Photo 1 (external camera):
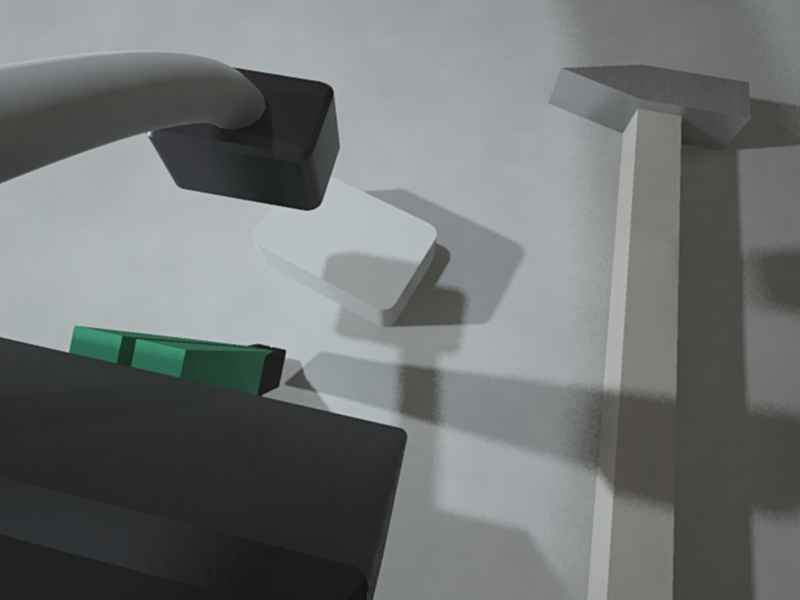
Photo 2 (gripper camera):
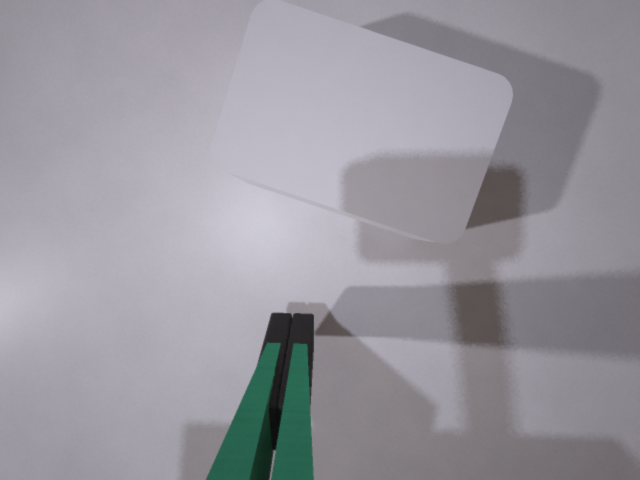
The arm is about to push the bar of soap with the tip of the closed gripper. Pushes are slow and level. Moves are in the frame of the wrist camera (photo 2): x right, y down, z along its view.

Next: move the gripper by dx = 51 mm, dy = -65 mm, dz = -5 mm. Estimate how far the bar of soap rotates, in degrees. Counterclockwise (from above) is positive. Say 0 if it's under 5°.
44

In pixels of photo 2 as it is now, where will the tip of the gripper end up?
(445, 141)

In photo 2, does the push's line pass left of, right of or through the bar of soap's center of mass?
Right of it

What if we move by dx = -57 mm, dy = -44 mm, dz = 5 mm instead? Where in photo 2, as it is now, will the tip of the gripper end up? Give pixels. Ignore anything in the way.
(140, 208)

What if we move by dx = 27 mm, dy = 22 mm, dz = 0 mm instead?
(370, 396)

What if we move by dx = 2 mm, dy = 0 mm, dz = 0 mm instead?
(299, 332)

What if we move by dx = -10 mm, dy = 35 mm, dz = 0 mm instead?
(263, 432)

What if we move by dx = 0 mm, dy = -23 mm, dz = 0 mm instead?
(293, 266)
